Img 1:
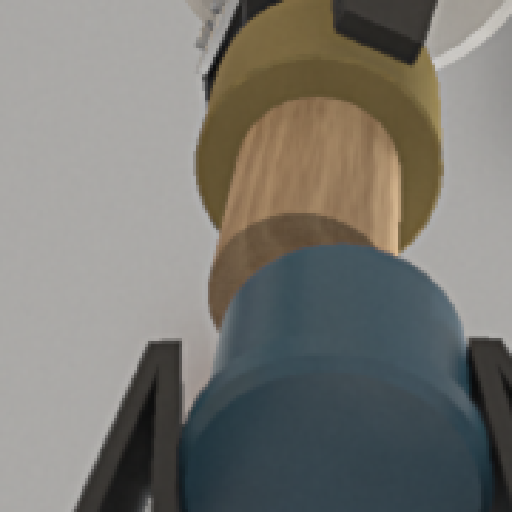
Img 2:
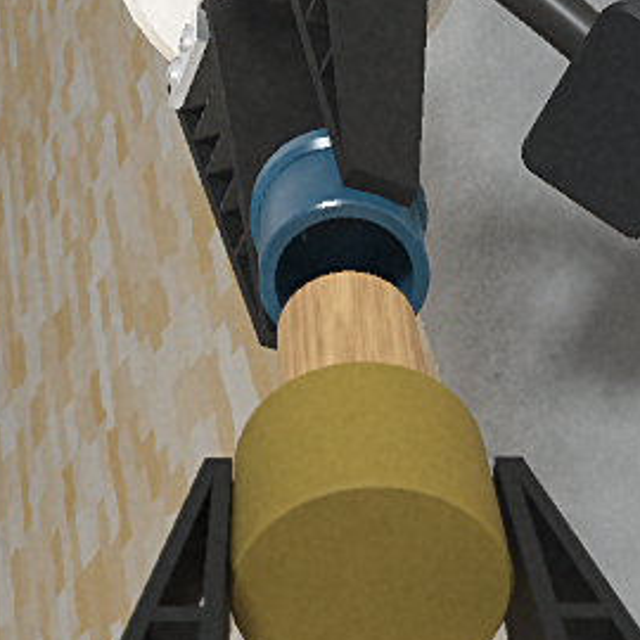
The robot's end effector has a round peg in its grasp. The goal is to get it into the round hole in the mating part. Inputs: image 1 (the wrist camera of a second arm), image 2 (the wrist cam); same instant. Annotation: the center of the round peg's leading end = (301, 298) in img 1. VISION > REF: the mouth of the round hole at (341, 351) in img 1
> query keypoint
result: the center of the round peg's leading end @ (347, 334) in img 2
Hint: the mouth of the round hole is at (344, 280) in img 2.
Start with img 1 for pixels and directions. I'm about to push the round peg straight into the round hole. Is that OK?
No. Shift the round peg 4.5 mm right and 1.9 mm to the far side. Then push it straight in.
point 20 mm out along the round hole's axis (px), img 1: (348, 257)
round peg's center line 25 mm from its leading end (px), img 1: (315, 193)
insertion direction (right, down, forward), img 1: [-0.10, 0.49, -0.86]
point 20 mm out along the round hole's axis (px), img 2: (350, 355)
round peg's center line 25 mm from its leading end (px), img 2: (356, 438)
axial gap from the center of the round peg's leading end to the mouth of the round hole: 6.5 mm
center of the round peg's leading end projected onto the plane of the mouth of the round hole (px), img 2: (345, 311)
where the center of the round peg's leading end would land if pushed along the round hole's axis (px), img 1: (297, 330)
